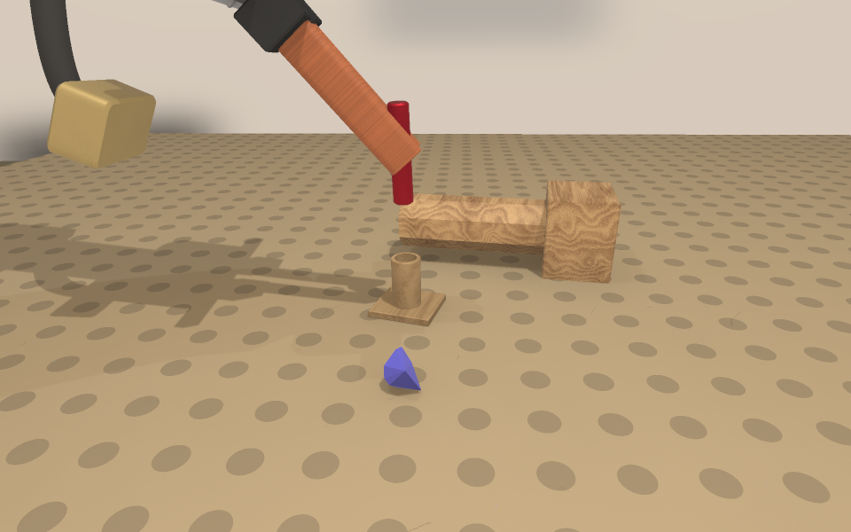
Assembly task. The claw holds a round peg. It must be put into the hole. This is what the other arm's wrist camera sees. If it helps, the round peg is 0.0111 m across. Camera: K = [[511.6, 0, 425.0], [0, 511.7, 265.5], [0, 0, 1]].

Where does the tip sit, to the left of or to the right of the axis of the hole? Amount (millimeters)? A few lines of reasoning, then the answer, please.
Tip at (403, 202), hole at (405, 257)
Gap along the axis ≈ 32.3 mm
Pushed straight in, it lands at (405, 257)
Its miss has a component of 0.7 px to the left
Scale that way ≈ 1.75 px/mm
Offset = 0.7 / 1.75 = 0.4 mm
Final answer: 0.4 mm left

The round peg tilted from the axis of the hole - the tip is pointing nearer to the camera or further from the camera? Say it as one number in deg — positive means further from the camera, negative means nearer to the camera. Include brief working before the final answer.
If it were straight, the round peg would be seen about 74° from end-on
It's seen about 71° from end-on
Its back end leans 74 - 71 = 3° nearer to the camera, so its tip points further from the camera
Final answer: 3

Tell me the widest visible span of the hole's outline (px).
22

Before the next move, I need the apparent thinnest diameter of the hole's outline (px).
9

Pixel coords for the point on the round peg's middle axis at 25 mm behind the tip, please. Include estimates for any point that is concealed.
(400, 157)

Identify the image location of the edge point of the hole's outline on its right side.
(416, 257)

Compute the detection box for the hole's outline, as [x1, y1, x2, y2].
[394, 253, 416, 261]

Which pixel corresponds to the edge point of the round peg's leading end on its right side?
(412, 202)

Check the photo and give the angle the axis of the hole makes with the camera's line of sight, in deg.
67

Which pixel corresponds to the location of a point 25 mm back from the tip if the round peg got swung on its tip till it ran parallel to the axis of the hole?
(402, 156)

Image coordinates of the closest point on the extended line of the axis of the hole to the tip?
(404, 202)
